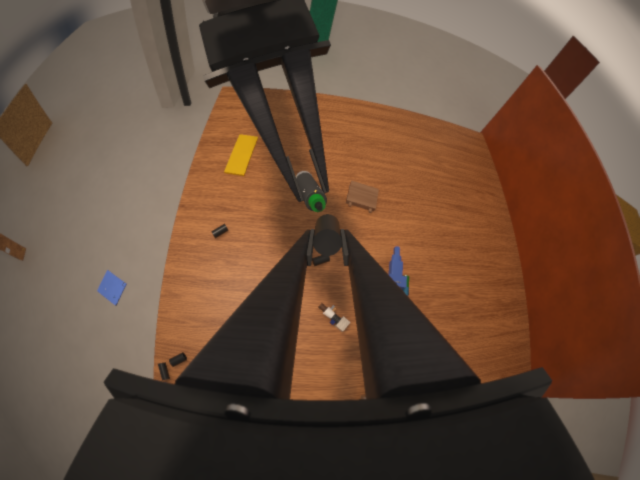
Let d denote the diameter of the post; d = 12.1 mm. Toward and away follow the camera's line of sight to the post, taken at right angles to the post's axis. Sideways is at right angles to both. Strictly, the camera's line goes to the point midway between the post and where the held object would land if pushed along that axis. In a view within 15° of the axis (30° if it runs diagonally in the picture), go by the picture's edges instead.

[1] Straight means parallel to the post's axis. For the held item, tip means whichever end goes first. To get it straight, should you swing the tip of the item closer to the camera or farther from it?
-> closer

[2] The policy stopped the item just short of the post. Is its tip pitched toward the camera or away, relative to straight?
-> Its tip is pitched away from the camera.

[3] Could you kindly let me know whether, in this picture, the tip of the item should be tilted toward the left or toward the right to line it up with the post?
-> The tip should be tilted toward the left.

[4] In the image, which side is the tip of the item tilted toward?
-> Right

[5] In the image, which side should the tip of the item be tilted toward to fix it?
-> Left

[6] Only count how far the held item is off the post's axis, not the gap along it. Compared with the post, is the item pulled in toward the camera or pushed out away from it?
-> Pushed out

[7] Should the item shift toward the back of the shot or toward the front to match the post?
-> Toward the front
